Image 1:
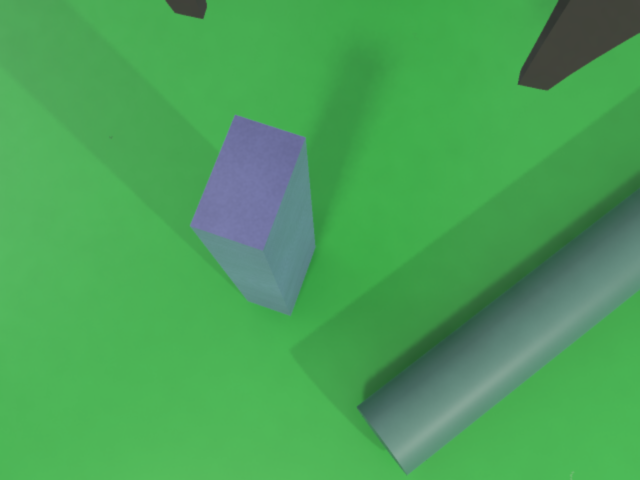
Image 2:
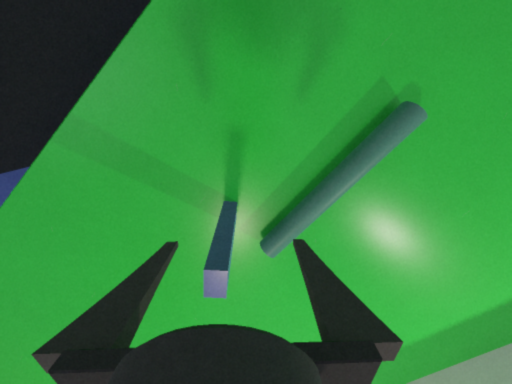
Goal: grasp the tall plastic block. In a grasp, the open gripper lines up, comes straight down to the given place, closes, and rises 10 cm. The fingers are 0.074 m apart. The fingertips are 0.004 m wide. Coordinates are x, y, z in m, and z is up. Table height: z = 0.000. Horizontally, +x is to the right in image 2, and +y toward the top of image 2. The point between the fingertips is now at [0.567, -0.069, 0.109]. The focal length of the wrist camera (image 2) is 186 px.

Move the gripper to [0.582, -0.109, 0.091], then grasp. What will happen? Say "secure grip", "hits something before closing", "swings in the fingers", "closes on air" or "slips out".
hits something before closing

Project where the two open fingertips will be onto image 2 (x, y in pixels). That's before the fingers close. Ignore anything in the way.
[213, 268] and [303, 266]

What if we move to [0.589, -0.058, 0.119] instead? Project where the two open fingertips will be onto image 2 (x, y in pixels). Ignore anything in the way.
[207, 238] and [335, 236]

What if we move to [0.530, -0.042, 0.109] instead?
[106, 205] and [235, 204]
